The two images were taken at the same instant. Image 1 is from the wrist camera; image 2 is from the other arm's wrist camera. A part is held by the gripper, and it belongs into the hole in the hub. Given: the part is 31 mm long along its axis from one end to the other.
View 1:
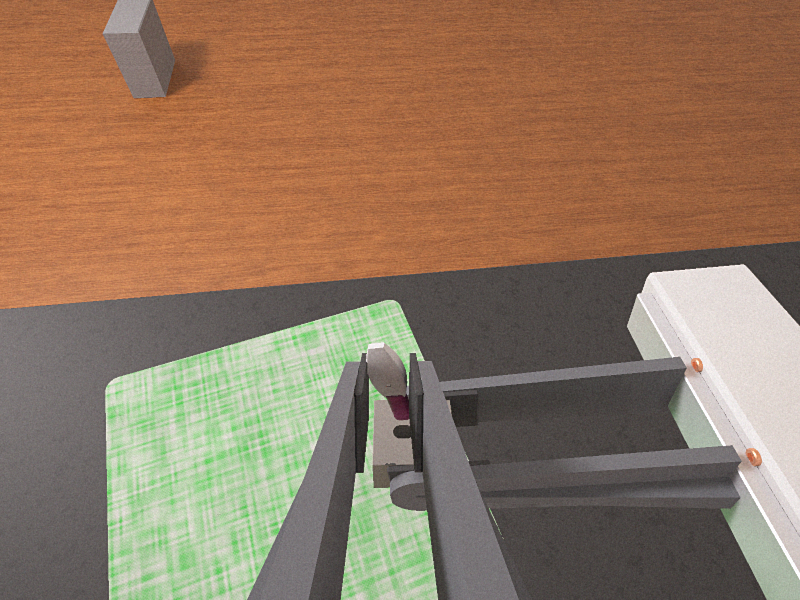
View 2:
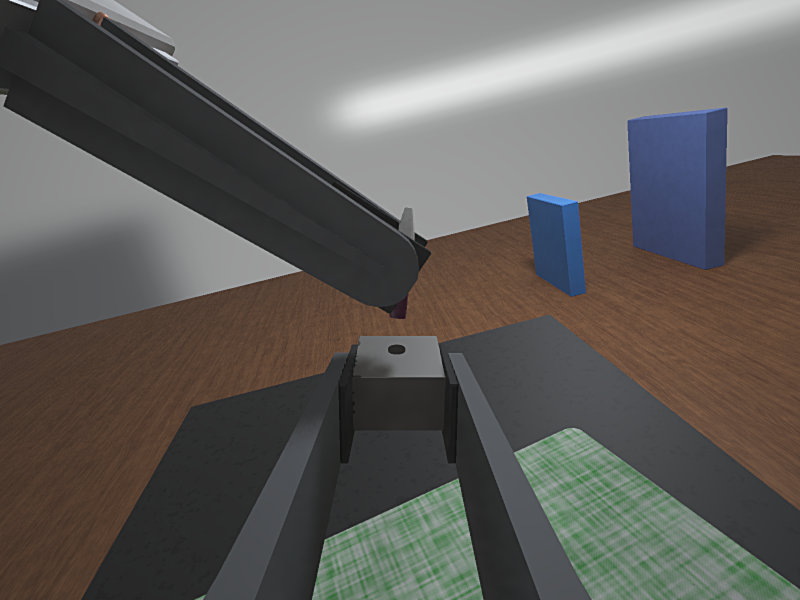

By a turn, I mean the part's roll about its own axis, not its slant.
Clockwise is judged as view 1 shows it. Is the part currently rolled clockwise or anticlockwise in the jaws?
clockwise
